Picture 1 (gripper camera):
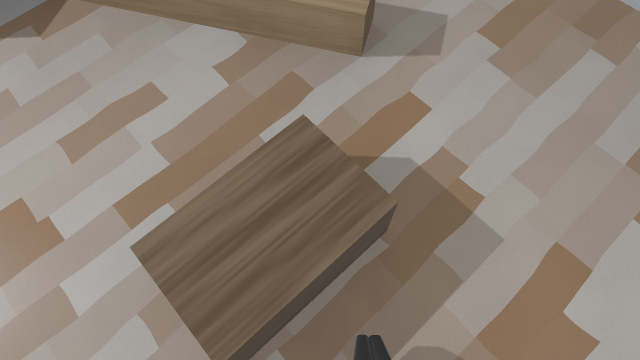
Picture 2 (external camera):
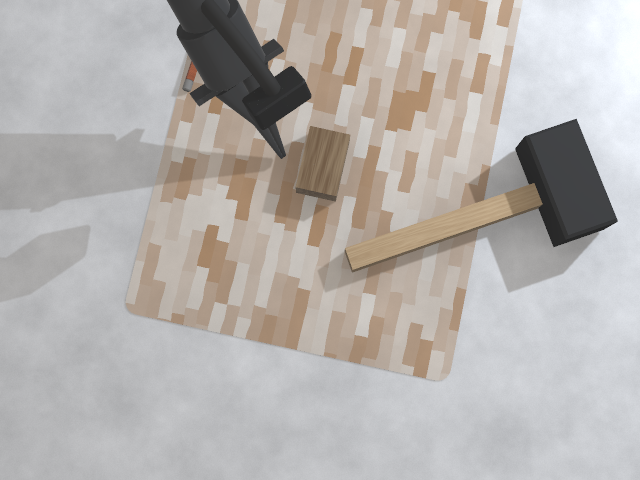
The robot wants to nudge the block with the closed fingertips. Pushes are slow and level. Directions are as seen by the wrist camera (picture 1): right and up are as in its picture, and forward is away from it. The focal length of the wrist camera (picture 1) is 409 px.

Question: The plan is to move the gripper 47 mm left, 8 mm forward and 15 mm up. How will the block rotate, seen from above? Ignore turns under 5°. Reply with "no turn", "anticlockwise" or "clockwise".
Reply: clockwise
